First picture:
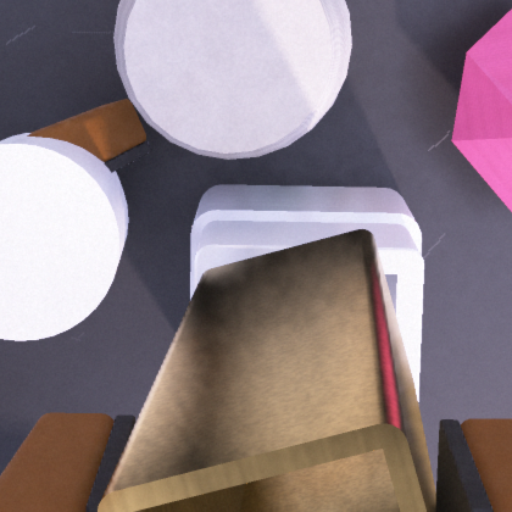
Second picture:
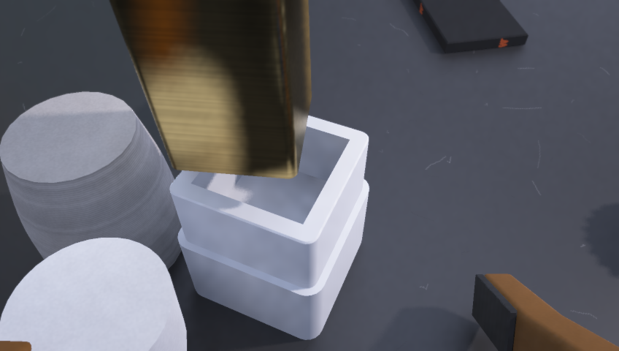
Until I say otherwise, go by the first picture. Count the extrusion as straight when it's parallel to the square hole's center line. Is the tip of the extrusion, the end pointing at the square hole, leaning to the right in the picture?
Yes
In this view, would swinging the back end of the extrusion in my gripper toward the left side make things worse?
Yes
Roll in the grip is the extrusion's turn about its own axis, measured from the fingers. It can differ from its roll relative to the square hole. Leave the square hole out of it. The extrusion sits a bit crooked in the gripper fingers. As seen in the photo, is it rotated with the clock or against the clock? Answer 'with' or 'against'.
against
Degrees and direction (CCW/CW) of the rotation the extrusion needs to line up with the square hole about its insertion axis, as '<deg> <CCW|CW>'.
17 CW
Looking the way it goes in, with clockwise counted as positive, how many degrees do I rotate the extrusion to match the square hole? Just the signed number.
+17
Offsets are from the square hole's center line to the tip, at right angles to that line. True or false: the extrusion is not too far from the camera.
True
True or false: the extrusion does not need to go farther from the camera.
False
